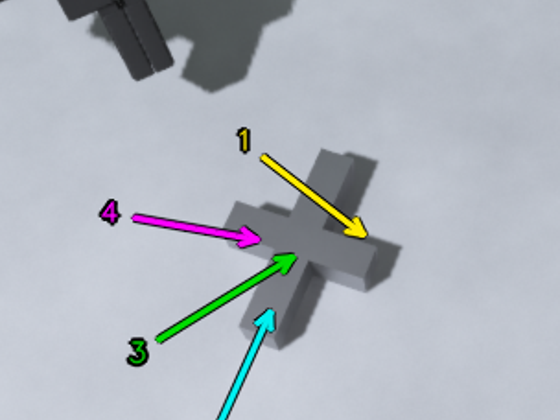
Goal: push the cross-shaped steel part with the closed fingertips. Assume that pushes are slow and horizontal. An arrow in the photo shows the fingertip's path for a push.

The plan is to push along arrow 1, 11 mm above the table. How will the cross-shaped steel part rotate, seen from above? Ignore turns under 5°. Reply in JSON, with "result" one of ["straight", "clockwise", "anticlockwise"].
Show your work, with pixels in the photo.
The push goes from (263, 157) to (362, 234).
In the photo, it goes mostly right.
The center of mass is at (301, 247). Projected to the push's height, it's at (299, 243).
The push's line passes above the center of mass.
Pushing right, above the center of mass, turns it clockwise.
Answer: {"result": "clockwise"}
